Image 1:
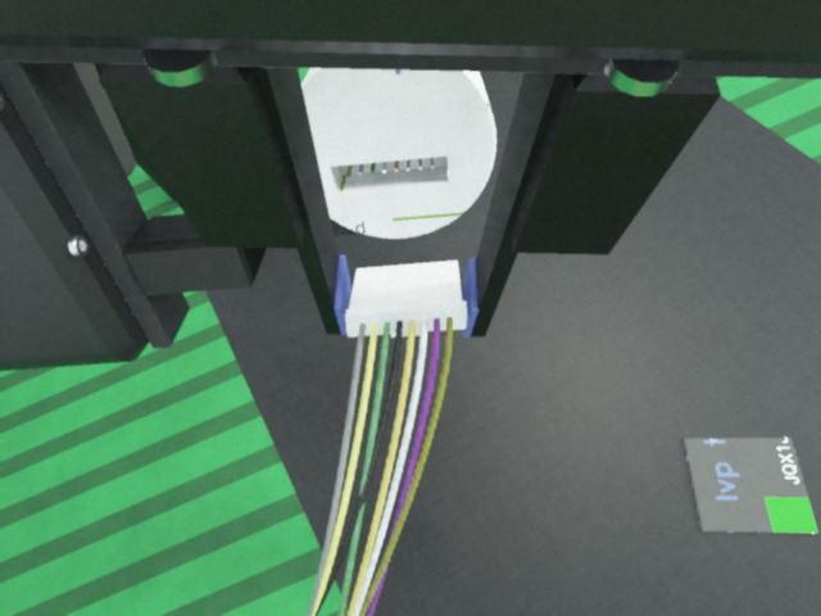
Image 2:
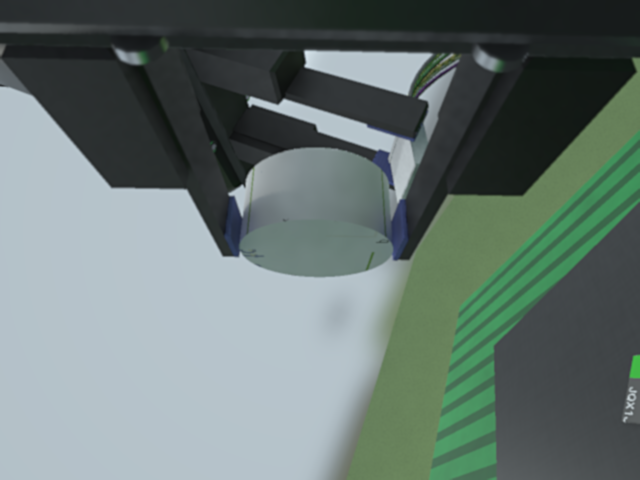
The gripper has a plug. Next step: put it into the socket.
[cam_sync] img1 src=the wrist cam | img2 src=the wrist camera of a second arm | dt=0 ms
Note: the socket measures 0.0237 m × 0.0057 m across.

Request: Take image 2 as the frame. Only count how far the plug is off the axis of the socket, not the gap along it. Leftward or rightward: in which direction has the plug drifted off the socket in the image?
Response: Rightward

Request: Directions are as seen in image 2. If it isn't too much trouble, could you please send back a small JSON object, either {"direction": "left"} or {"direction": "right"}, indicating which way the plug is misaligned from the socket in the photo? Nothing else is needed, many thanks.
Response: {"direction": "right"}

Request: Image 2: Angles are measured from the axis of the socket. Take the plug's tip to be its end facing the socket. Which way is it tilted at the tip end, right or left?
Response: right

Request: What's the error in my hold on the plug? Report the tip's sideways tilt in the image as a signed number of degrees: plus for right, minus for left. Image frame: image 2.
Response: 5°

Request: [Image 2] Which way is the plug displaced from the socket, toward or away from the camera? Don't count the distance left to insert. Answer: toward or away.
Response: away
